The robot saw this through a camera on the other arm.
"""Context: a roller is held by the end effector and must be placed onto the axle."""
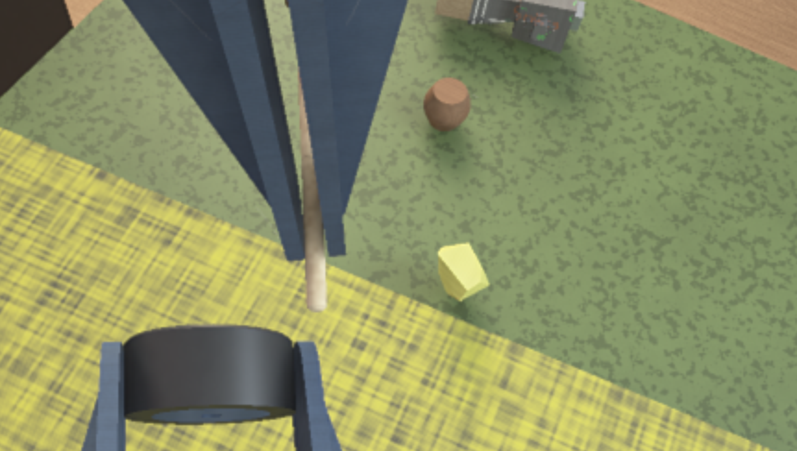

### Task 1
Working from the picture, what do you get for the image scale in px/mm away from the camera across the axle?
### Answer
1.1
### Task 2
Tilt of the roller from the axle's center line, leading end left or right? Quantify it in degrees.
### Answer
0°
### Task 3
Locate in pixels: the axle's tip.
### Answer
(316, 310)
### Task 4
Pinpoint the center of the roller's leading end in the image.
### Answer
(209, 342)
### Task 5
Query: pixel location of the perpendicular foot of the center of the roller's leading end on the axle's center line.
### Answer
(317, 326)
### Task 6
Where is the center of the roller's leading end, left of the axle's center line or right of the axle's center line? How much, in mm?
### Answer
left, 22.3 mm
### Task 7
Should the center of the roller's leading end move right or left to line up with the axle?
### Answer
right
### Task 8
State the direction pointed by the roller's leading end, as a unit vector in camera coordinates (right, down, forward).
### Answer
[-0.05, -0.99, 0.13]
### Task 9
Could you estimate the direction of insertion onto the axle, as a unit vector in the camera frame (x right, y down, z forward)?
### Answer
[-0.04, -0.99, 0.09]
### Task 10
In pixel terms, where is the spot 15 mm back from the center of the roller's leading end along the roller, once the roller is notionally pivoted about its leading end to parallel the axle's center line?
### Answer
(211, 411)
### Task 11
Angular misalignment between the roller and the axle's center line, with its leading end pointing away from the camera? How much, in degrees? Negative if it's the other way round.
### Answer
2
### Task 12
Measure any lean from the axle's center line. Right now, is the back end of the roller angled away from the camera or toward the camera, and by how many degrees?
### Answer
Toward the camera, 2 degrees
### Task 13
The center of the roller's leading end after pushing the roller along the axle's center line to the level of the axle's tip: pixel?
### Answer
(209, 327)
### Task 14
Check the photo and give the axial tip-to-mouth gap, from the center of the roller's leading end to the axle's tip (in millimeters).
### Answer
3.2 mm
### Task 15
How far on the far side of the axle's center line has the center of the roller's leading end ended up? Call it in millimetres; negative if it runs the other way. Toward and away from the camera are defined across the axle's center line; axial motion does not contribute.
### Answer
15.8
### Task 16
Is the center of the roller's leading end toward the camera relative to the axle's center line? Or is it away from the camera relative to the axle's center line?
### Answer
away
